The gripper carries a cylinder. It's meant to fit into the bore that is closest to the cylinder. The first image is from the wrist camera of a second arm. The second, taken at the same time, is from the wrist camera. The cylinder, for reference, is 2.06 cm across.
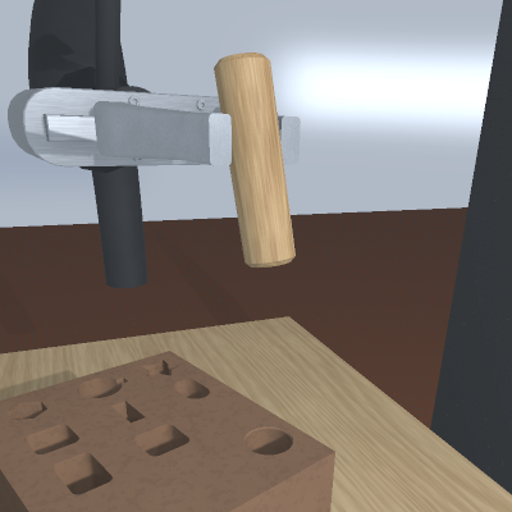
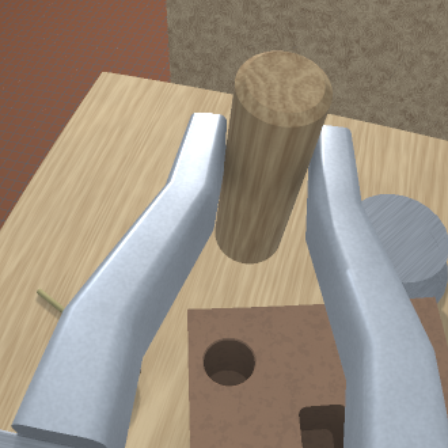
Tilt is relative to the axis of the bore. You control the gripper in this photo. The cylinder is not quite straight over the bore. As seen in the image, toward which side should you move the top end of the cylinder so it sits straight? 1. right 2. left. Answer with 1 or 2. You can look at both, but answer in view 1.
1
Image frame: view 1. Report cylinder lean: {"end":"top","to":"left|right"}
{"end":"top","to":"left"}
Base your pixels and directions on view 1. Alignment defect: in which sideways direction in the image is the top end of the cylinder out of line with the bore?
Left
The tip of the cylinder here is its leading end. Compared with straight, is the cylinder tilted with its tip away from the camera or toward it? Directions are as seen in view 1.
It's tilted with its tip toward the camera.
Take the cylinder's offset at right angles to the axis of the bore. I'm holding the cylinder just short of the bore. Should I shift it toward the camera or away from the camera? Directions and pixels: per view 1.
I should shift it away from the camera.
